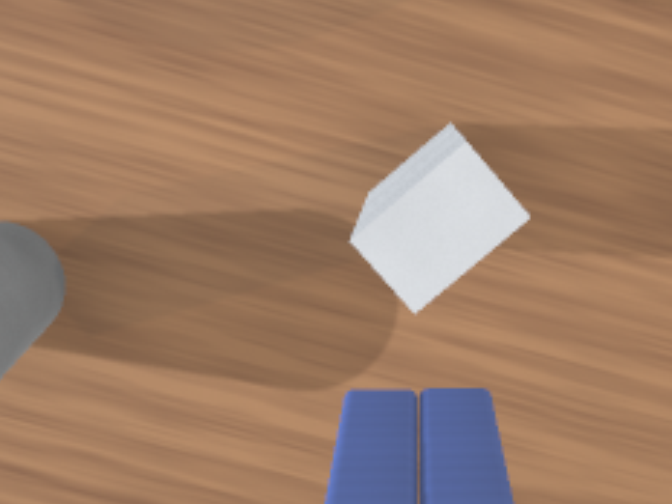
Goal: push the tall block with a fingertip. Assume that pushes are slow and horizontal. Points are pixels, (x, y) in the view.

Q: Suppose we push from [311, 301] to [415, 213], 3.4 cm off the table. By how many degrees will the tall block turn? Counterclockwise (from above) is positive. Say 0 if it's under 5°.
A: 0
